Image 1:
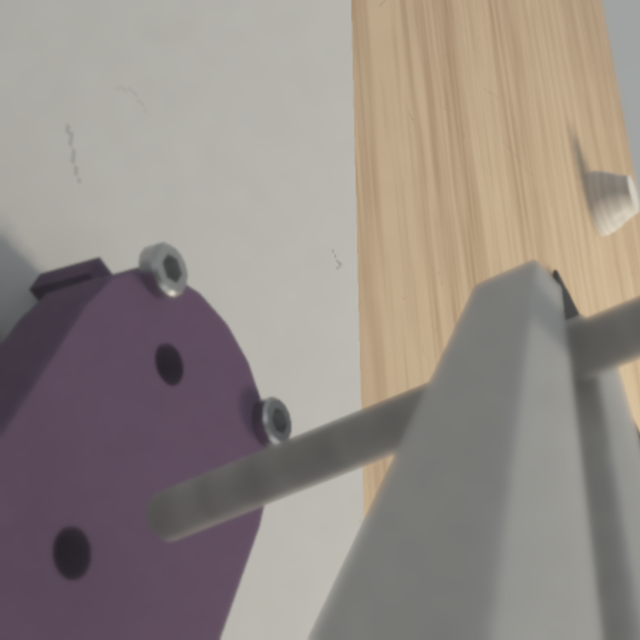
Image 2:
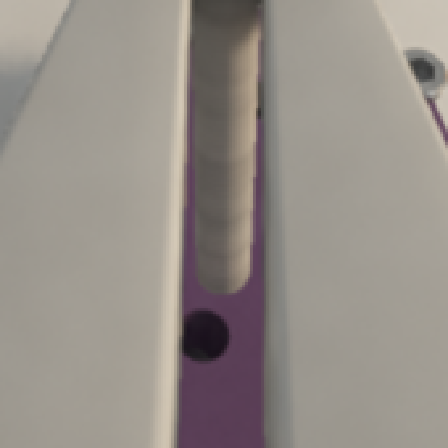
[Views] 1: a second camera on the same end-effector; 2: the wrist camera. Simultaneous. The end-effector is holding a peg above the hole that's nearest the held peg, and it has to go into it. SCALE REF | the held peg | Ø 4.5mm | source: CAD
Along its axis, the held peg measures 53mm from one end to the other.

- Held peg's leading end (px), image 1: (162,517)
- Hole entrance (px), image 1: (72,553)
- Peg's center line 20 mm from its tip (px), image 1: (342,446)
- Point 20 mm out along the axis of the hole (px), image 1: (275,504)
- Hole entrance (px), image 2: (202,335)
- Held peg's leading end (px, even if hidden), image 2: (223,271)
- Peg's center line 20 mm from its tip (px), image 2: (224,141)
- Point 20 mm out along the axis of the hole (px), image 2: (251,218)
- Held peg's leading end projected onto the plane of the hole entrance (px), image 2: (203,319)
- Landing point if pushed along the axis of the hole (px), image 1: (77,538)
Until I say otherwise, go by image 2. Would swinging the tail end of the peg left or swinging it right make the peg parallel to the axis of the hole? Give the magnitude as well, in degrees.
Right, 10.3°
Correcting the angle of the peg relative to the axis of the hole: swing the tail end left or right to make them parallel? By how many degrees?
Right, 10.3°
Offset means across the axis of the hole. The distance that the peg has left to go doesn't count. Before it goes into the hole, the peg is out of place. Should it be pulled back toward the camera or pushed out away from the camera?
Pulled back
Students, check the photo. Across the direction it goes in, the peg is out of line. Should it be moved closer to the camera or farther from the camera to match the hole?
Closer
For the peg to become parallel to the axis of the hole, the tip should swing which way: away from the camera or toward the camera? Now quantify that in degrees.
Toward, 4.1°
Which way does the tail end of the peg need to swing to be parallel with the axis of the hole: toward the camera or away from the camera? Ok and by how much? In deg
Away, 4.1°
